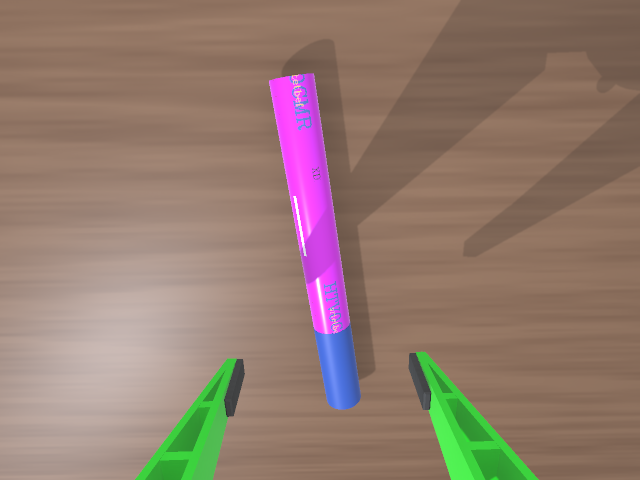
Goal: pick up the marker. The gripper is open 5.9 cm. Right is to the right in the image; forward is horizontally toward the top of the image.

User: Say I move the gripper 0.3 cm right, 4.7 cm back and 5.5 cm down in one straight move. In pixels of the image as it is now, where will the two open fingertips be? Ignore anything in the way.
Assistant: [273, 373] and [384, 369]

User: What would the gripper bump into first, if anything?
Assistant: The table

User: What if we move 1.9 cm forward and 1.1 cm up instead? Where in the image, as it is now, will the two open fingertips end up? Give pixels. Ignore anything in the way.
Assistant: [234, 338] and [420, 331]

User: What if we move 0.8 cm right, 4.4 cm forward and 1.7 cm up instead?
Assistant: [253, 274] and [464, 267]

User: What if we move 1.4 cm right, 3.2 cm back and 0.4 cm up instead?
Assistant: [284, 442] and [440, 437]
